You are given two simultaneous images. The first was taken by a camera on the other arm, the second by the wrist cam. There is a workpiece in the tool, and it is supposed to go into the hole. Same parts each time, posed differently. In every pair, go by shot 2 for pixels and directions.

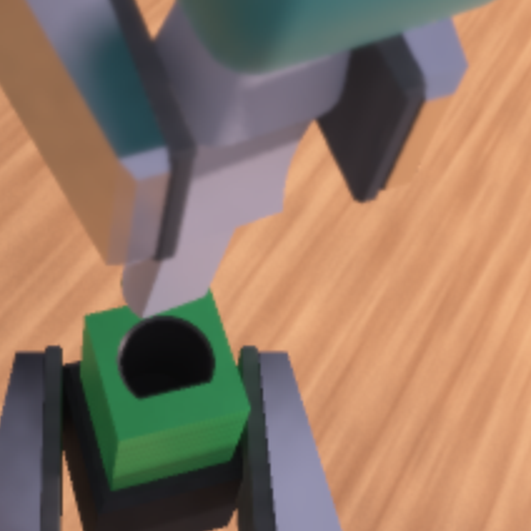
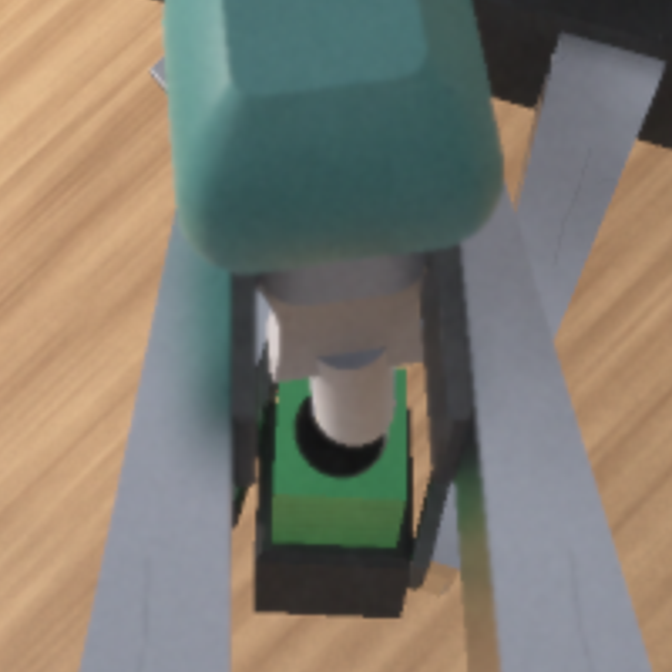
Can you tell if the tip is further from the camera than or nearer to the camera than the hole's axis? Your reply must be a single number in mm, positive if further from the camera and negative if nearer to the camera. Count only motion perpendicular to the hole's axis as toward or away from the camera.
-2

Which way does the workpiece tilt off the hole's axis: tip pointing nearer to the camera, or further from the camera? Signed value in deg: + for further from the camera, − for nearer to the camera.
0

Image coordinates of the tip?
(354, 404)

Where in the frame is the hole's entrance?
(341, 429)

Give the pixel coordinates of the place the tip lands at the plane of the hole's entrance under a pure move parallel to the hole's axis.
(349, 451)

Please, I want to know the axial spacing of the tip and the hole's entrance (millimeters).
11 mm

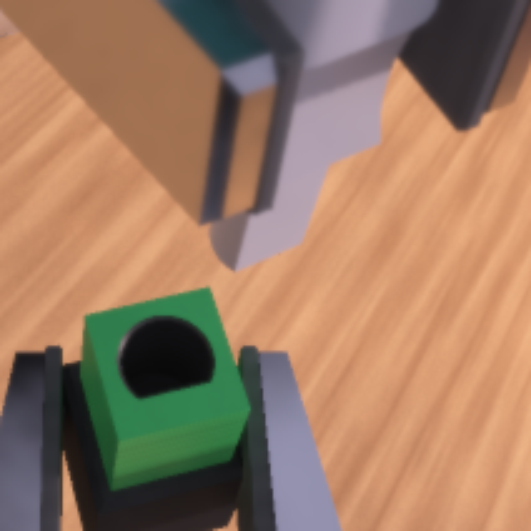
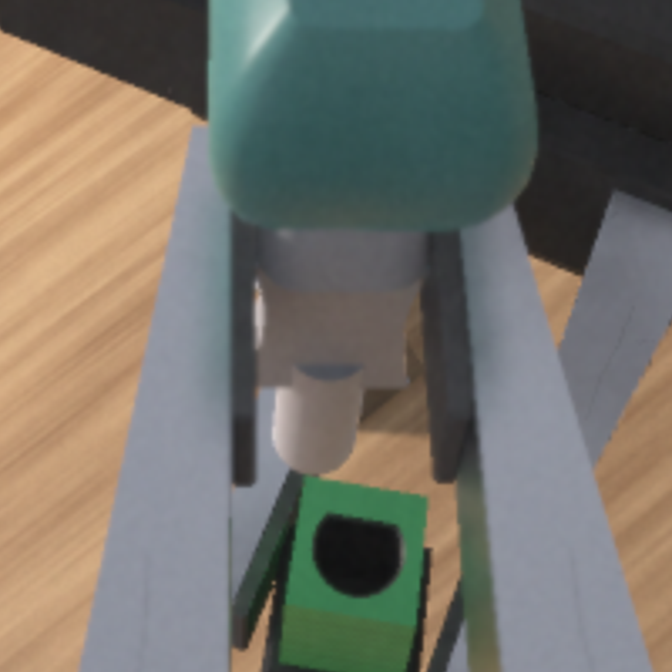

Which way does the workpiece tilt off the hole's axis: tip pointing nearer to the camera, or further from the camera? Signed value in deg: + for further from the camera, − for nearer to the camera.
0

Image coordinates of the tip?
(313, 435)

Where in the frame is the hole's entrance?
(358, 548)

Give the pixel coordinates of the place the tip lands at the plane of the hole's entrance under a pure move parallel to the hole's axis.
(302, 540)

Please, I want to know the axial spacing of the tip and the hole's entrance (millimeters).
19 mm
